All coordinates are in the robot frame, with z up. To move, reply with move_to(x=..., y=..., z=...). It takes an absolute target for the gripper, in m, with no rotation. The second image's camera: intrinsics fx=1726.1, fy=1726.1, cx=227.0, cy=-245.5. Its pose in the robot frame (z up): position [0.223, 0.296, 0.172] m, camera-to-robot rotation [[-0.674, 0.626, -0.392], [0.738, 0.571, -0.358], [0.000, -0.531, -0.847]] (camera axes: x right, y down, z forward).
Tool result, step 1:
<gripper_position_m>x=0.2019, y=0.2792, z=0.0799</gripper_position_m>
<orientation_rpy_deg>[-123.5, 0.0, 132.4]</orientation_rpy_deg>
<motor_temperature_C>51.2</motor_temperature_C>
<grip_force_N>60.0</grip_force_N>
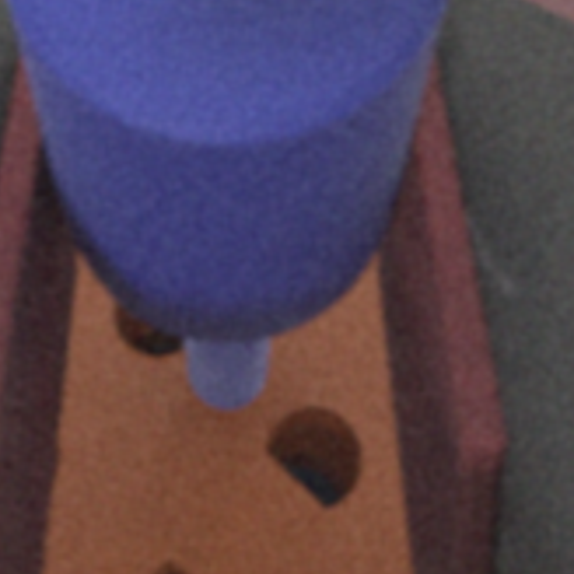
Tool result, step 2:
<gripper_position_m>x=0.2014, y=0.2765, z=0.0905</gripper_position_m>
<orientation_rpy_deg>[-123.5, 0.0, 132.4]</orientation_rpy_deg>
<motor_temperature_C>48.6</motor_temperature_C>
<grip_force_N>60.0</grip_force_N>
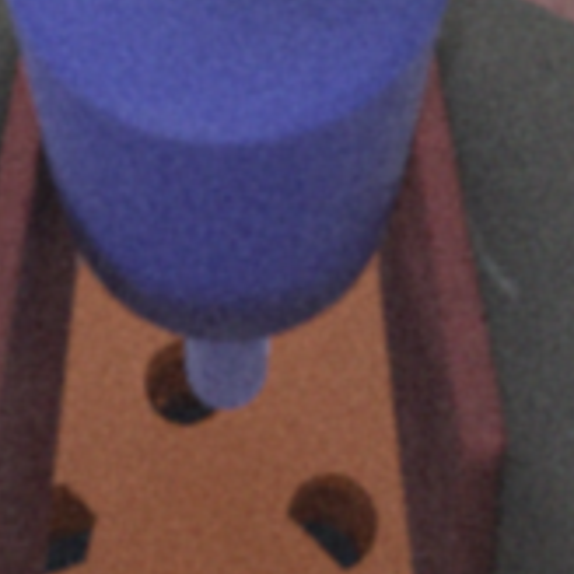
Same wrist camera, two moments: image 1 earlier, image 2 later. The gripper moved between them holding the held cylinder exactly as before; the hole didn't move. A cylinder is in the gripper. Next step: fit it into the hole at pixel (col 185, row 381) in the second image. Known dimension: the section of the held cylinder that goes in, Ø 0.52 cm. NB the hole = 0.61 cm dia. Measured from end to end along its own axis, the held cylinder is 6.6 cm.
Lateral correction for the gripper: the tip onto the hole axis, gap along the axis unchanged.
move_to(x=0.2022, y=0.2732, z=0.0905)
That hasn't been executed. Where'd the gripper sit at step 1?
x=0.2019, y=0.2792, z=0.0799
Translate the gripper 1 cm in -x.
move_to(x=0.1914, y=0.2765, z=0.0905)
